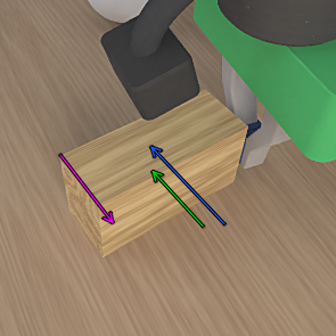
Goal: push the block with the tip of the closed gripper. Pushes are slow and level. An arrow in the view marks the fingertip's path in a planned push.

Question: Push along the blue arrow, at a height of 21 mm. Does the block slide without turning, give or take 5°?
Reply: No.
